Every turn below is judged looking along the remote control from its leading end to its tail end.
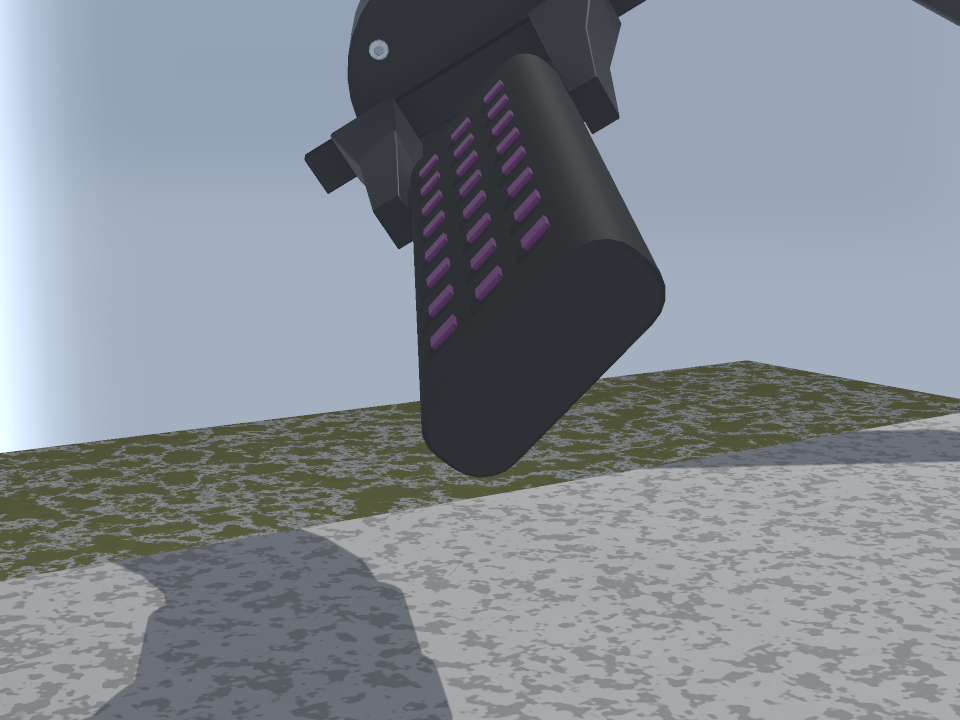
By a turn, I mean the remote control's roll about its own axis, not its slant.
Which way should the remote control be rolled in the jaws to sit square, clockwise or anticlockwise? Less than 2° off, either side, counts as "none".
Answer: Clockwise
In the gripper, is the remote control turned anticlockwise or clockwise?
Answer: Anticlockwise
